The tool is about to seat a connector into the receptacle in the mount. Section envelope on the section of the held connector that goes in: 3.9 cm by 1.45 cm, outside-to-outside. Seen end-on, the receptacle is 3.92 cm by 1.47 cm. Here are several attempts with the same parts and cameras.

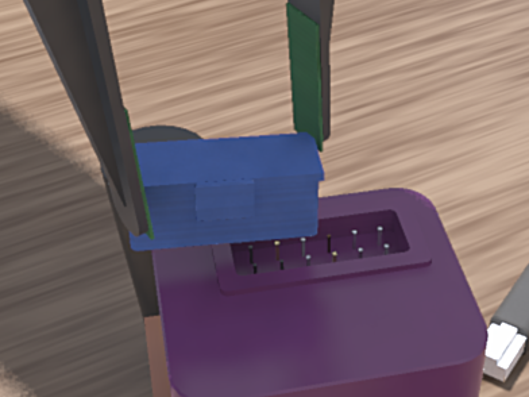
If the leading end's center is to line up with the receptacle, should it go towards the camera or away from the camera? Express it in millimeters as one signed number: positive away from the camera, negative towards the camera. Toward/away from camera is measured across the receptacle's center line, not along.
+3.0
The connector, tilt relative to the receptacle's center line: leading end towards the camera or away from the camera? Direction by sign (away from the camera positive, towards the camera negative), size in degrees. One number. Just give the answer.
-3
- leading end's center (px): (222, 222)
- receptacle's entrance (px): (318, 241)
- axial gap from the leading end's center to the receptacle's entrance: 9.5 mm

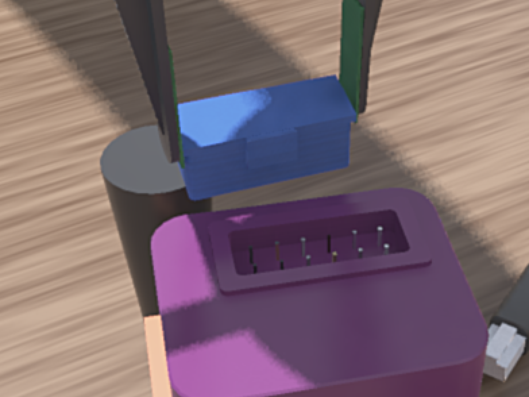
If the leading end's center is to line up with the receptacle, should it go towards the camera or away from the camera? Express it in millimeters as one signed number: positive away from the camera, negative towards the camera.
-25.0
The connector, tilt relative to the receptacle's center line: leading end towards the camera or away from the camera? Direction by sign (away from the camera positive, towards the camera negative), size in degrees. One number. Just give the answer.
+5
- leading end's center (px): (263, 164)
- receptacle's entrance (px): (318, 241)
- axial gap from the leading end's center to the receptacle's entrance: 2.5 mm
